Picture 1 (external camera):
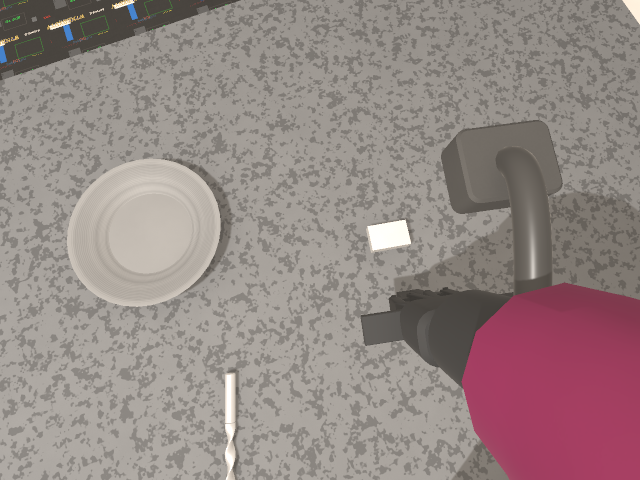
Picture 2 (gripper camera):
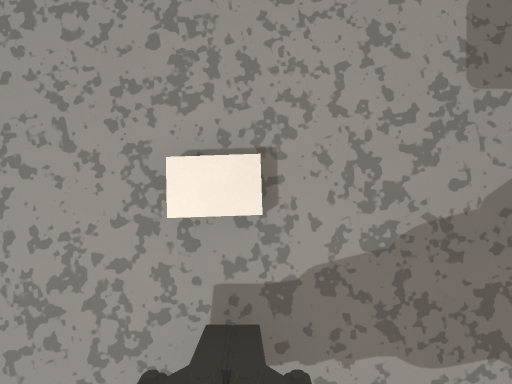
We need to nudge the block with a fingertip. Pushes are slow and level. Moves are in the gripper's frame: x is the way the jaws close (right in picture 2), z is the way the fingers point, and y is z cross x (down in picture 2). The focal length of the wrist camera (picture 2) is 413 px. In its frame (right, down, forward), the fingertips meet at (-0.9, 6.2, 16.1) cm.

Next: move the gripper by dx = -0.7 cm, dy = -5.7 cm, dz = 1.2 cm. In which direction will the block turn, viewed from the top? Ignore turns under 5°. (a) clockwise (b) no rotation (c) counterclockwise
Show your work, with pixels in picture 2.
The push goes from (232, 350) to (216, 202).
In picture 2, it goes mostly up.
The center of mass is at (215, 186).
The push's line passes through the center of mass.
Pushing up, through the center of mass, slides it with almost no turn.
Answer: b

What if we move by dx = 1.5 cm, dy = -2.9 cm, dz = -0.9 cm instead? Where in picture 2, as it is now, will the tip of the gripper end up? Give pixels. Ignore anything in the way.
(271, 289)

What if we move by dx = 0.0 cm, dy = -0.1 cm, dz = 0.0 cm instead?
(234, 348)
